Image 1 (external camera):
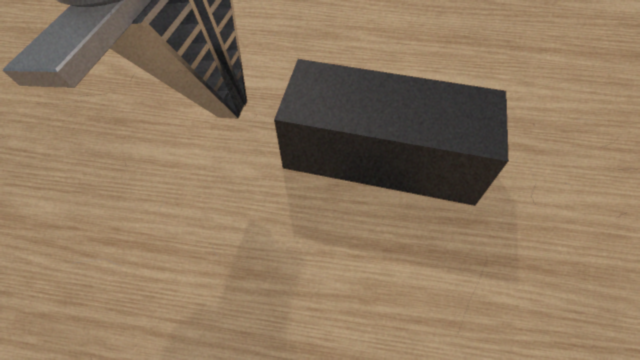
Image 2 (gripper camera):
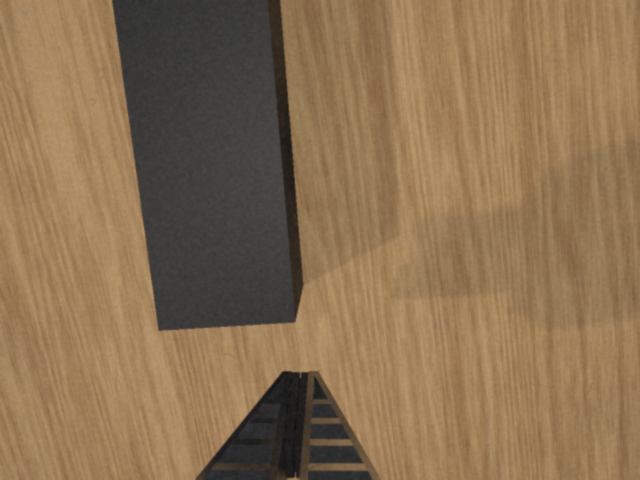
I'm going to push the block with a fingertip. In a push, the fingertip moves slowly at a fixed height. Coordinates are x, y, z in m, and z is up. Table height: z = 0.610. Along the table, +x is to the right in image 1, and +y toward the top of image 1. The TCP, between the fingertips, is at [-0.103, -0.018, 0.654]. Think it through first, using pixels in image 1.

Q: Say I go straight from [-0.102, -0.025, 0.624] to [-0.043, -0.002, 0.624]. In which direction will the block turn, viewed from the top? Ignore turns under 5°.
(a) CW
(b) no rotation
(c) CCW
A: Center of mass: [386, 132]
Path: [245, 158] to [355, 122]
Looking along the push, its line passes 0.017 m left of the center of mass.
Pushing on the left turns it clockwise.
Answer: a
